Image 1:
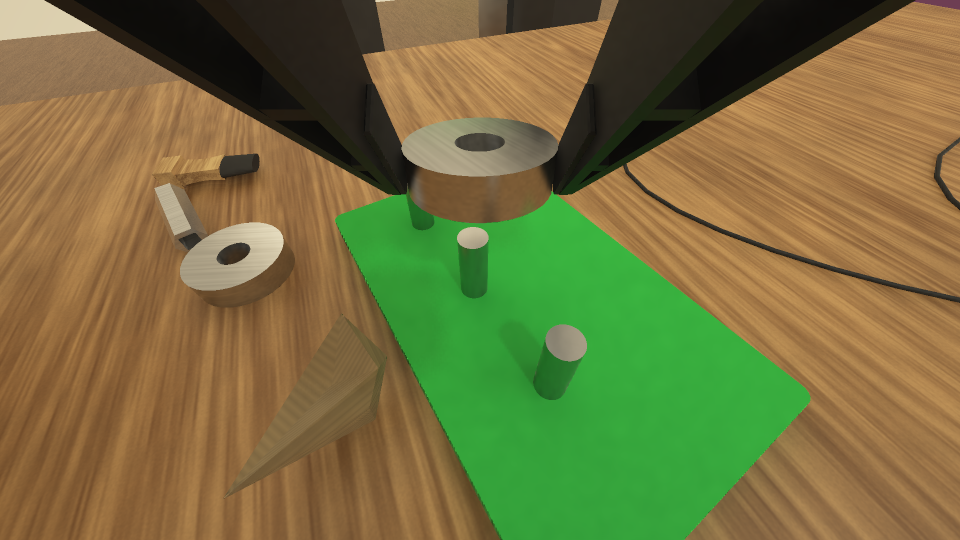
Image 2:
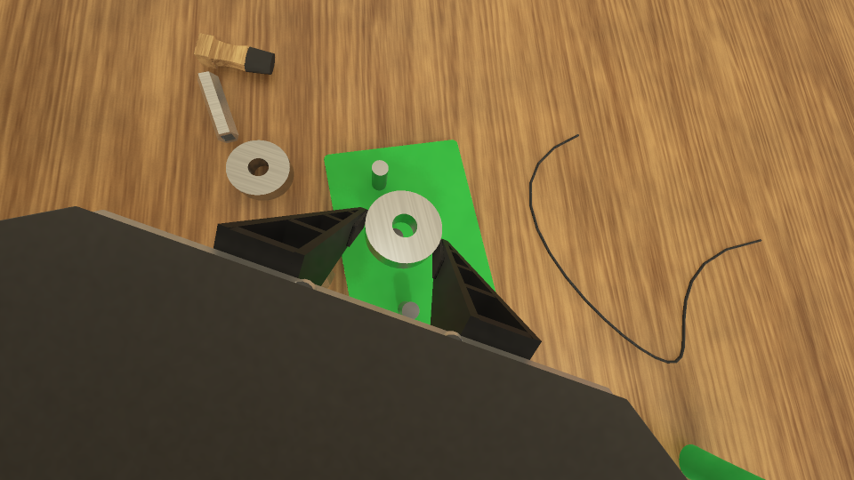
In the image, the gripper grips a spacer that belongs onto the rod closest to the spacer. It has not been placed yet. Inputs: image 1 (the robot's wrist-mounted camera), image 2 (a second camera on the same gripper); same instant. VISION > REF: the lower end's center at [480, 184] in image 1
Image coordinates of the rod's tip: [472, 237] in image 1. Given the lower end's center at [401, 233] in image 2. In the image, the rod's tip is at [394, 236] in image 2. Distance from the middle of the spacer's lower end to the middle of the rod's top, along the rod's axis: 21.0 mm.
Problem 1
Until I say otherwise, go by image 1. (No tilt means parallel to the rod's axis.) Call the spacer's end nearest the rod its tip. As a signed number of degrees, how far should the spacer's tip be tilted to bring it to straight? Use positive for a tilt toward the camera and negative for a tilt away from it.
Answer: -8°
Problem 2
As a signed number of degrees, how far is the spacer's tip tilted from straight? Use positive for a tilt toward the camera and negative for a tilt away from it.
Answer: +8°
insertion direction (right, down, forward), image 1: [0.01, 0.65, 0.76]
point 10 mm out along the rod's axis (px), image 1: [472, 213]
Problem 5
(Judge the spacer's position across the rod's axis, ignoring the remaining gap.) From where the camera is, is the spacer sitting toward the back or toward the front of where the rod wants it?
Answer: front
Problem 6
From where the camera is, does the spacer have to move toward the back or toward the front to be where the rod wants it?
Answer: back
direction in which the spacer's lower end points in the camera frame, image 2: [-0.22, 0.32, 0.92]
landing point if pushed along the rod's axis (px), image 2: [397, 240]
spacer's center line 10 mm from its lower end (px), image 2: [404, 226]
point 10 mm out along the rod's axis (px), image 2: [396, 233]
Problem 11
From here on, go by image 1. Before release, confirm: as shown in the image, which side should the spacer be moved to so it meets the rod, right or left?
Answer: Left
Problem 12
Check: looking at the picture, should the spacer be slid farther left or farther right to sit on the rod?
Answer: Farther left
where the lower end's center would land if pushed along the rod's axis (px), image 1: [480, 241]
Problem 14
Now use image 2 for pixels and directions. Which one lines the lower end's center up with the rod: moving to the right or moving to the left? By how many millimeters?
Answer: left, 2 mm
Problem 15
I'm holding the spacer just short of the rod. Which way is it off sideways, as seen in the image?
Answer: Right.
